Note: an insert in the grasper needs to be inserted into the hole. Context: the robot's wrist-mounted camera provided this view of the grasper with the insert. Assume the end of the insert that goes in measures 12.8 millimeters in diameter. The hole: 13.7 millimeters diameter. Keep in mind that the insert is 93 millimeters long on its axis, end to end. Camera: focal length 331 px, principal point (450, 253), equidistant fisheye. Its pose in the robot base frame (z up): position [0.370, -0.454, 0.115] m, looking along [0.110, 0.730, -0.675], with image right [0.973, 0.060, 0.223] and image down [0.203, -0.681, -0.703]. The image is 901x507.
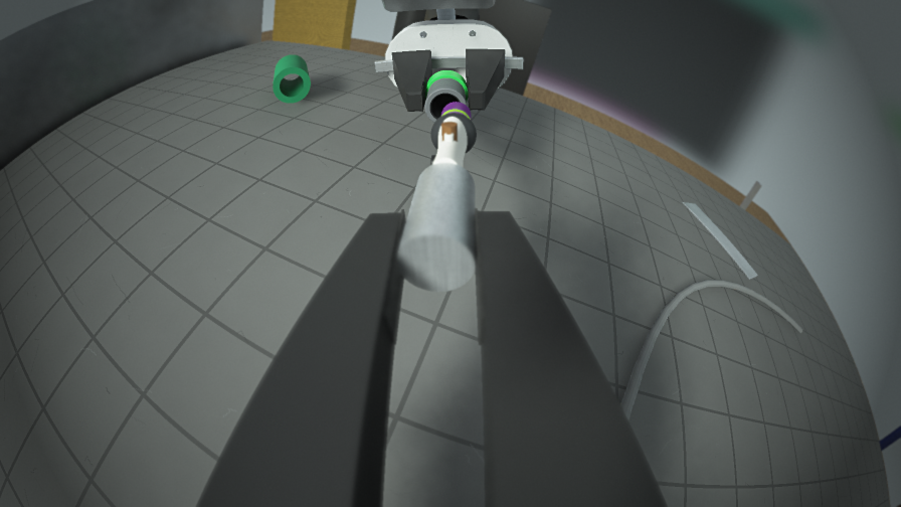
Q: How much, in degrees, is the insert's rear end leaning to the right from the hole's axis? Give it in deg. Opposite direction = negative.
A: -3

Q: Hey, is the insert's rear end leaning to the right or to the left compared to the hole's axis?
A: left

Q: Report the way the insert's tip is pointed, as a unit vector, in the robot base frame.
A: [0.00, 1.00, -0.02]

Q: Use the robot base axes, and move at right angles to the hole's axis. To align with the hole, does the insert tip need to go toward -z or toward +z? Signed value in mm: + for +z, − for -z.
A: -2.6

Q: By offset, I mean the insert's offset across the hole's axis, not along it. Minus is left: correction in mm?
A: -5.0 mm

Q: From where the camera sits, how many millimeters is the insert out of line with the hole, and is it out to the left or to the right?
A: 5.0 mm, to the right

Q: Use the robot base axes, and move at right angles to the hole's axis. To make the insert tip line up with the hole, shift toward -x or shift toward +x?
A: -x

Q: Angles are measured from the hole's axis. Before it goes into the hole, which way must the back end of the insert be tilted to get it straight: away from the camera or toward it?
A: The back end must be tilted 4° away from the camera.

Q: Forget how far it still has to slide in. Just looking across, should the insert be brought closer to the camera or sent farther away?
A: farther away

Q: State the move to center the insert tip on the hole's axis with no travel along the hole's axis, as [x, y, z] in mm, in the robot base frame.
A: [-4.5, -0.2, -2.6]

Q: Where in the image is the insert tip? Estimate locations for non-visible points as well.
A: (456, 115)

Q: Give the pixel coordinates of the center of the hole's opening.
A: (445, 107)

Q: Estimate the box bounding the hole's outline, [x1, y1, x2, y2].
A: [431, 94, 460, 120]

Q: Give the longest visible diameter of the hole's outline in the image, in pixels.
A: 29

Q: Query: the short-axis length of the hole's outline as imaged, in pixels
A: 26

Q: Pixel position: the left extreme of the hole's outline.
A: (431, 107)

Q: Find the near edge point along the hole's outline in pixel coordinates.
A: (445, 94)

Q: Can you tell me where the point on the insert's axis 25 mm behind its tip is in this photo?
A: (453, 136)

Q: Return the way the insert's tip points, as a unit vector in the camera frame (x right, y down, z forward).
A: [0.06, -0.67, 0.74]

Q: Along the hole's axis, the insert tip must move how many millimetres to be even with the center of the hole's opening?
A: 13.5 mm

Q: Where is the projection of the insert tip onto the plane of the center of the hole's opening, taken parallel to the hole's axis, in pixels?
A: (456, 104)

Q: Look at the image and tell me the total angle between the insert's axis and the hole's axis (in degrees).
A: 5
